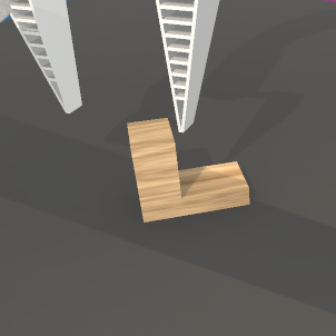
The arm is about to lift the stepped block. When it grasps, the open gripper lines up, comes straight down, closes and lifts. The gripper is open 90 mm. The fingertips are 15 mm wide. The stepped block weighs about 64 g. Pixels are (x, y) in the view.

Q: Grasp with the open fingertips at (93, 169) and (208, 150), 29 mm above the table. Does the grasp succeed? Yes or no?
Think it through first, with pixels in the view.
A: Way in: clear.
The fingers overlap it by 34 mm from their tips.
Width at the pads: 29 mm
Once gripped, the pads press on it head-on.
Weight: about 64 g
Center of mass: (172, 175), 22 mm horizontally from the middle of where it's gripped
The pads can hold that.
Answer: Yes
